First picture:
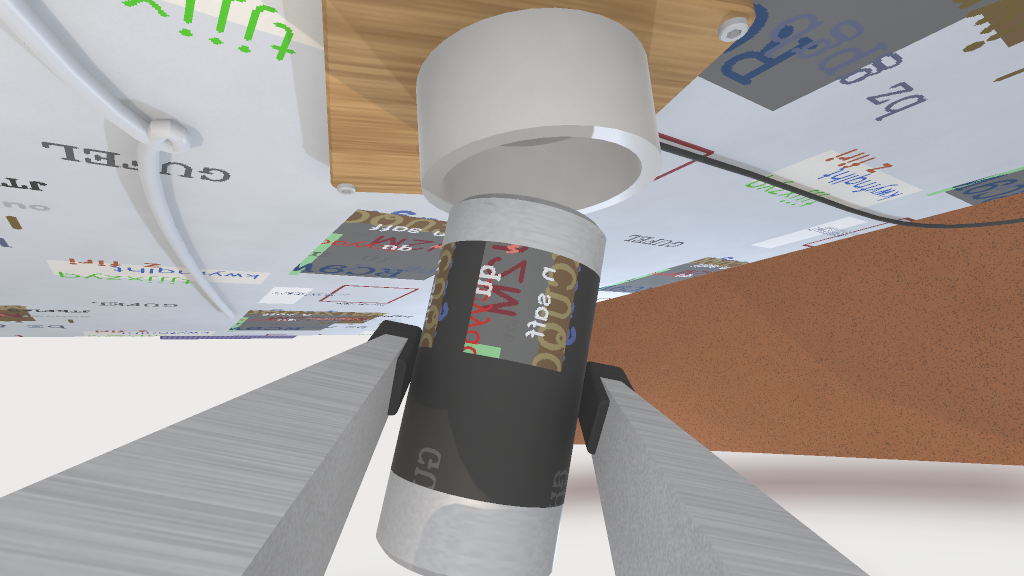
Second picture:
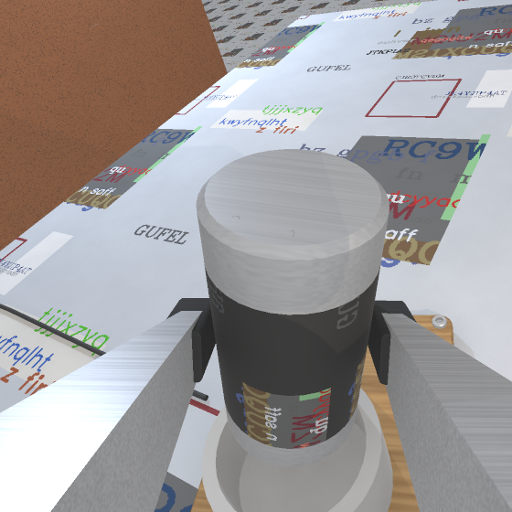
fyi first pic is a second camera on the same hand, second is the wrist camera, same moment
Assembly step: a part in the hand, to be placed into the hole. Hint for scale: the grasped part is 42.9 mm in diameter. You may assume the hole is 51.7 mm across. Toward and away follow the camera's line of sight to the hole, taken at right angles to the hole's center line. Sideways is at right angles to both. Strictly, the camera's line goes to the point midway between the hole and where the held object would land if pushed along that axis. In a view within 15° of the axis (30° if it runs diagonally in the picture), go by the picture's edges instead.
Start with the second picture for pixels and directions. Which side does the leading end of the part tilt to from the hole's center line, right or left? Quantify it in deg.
Left, 14°
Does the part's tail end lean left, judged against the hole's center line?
No
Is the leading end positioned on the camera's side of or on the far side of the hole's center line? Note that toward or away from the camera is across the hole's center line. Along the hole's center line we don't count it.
Far side
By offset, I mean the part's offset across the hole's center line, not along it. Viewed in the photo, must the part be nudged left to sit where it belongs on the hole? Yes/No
Yes
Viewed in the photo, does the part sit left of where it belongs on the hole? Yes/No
No
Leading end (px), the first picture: (528, 223)
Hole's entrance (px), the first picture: (540, 184)
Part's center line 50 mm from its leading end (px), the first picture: (492, 408)
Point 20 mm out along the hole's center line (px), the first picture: (548, 258)
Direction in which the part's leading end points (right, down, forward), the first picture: [0.19, -0.96, 0.20]
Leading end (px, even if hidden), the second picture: (291, 406)
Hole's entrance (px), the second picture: (289, 442)
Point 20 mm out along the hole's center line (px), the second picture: (271, 411)
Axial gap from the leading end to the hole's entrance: 7.7 mm
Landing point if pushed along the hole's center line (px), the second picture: (297, 418)
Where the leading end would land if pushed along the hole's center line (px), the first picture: (526, 196)
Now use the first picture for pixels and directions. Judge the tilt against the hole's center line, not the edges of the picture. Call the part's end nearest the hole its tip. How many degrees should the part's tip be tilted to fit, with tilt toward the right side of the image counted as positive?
-16°
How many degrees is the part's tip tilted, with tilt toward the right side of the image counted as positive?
16°
